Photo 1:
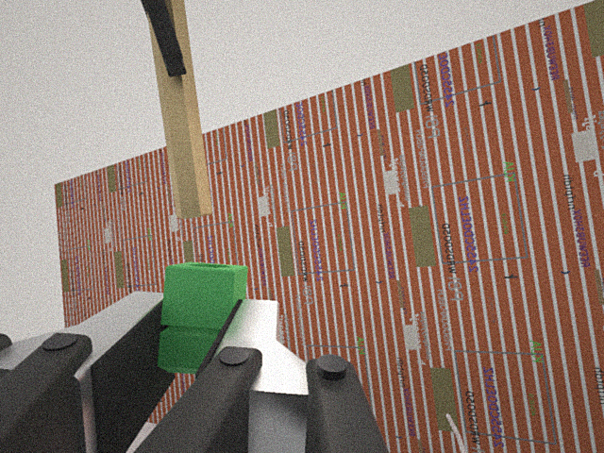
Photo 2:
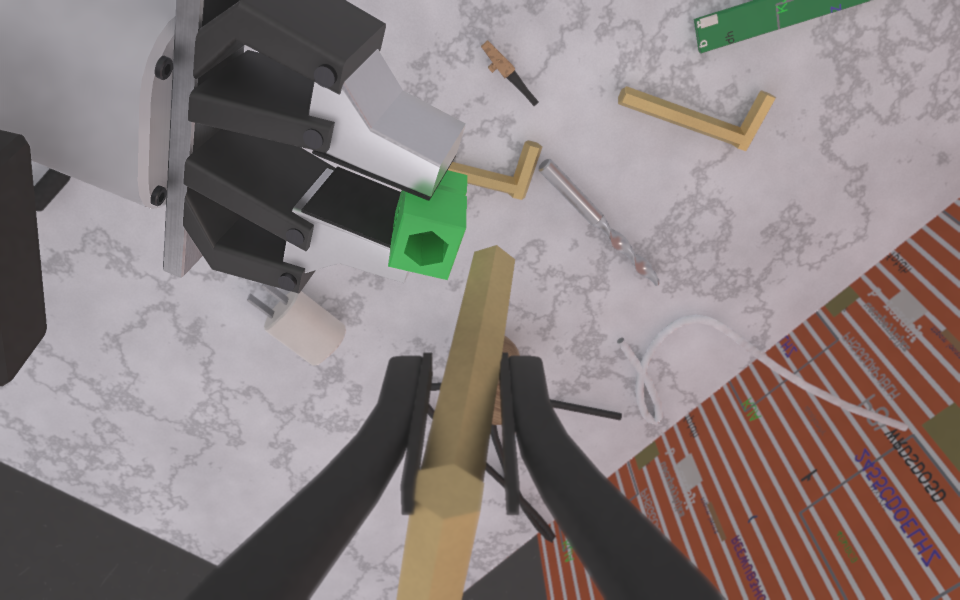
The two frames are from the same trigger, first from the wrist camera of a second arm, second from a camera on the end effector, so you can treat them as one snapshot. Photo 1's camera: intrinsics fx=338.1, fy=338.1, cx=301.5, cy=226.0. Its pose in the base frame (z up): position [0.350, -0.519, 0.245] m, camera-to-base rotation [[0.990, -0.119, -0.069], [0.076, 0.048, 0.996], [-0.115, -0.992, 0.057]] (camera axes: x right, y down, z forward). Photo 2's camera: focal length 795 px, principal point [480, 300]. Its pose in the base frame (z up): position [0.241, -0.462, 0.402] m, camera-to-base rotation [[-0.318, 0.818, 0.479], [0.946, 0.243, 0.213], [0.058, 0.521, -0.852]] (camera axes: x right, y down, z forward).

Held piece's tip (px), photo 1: [194, 216]
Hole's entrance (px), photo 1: [210, 265]
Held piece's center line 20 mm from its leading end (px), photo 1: [185, 145]
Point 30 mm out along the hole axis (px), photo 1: [219, 143]
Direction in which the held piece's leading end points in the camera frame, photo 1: [0.10, 0.99, 0.11]
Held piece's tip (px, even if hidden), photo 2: [493, 264]
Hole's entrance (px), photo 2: [426, 248]
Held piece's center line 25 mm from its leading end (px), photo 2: [480, 327]
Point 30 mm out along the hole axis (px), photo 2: [418, 342]
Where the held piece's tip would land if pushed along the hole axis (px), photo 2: [492, 229]
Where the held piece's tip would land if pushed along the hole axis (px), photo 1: [191, 260]
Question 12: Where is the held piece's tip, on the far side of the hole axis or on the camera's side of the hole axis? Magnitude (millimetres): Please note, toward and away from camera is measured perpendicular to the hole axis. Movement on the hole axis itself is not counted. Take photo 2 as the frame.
5.9 mm to the camera's side
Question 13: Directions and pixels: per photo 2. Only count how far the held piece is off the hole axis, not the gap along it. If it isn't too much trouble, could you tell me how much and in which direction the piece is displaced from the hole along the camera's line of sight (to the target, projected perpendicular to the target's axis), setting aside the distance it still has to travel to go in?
5.9 mm toward the camera
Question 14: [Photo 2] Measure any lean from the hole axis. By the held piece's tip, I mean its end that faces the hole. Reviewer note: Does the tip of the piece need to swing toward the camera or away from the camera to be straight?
The tip needs to swing 11° toward the camera.
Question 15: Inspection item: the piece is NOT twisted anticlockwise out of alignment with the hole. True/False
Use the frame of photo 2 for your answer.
False
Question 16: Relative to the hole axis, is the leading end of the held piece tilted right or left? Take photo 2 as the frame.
Right
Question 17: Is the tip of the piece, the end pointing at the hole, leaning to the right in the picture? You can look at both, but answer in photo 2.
Yes
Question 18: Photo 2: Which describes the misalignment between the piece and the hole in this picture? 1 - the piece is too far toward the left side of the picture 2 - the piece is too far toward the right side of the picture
2
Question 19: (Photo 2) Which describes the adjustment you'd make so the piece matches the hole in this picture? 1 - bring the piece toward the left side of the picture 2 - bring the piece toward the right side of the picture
1
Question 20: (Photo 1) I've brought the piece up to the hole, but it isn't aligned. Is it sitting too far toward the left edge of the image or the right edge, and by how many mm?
The left edge, 4.8 mm
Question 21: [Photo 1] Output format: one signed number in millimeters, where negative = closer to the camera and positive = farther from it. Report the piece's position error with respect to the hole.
15.0
